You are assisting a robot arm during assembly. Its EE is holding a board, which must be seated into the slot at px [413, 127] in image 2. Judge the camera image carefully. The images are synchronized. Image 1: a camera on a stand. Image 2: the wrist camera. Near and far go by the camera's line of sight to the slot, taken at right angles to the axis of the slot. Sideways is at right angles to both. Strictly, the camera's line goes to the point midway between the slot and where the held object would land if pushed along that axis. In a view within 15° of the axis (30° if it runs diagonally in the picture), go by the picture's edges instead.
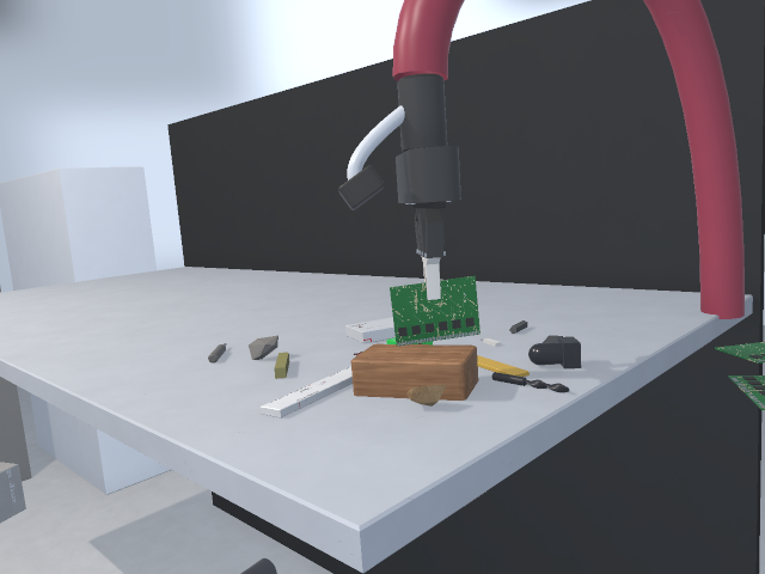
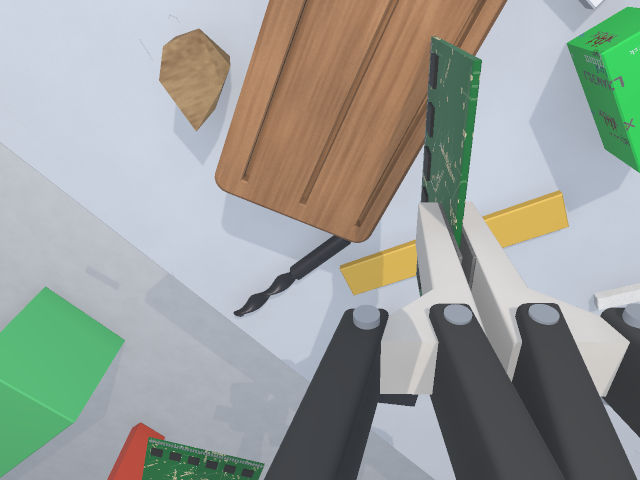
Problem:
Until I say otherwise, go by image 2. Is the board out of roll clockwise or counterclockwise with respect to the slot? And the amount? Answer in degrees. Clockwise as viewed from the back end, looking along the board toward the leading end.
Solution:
26.4° counterclockwise

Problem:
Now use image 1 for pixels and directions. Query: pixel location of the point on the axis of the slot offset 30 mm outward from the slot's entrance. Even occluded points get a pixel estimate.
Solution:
(423, 317)

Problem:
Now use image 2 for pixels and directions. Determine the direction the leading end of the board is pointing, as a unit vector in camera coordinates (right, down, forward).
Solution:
[0.10, -0.49, 0.87]

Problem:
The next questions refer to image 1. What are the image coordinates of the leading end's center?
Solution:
(438, 340)

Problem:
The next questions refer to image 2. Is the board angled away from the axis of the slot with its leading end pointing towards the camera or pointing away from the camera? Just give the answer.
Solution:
away

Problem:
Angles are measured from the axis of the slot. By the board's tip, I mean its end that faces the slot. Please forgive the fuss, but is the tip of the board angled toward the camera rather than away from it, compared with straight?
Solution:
No

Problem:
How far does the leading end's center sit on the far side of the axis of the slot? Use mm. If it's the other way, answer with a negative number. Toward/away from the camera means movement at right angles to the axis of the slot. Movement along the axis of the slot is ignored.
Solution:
15.7

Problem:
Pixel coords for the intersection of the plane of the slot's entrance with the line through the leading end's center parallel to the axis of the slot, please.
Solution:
(423, 167)

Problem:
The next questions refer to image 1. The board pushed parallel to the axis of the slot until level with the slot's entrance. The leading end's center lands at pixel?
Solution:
(438, 343)

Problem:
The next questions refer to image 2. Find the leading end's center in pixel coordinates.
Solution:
(424, 171)

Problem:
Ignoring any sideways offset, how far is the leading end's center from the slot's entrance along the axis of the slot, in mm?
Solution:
3.5 mm

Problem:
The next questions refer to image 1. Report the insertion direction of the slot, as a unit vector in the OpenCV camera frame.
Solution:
[0.07, 0.99, 0.14]

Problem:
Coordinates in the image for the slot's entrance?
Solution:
(425, 345)

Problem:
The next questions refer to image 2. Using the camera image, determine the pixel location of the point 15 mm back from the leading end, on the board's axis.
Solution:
(430, 187)

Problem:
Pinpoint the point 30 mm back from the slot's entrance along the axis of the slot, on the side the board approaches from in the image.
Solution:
(426, 158)

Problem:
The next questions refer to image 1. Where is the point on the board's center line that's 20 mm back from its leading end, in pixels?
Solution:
(436, 321)

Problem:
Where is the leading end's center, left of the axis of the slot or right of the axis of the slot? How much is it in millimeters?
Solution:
14.2 mm right

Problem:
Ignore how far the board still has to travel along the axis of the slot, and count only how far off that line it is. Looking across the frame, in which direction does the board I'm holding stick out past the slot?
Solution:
To the right.
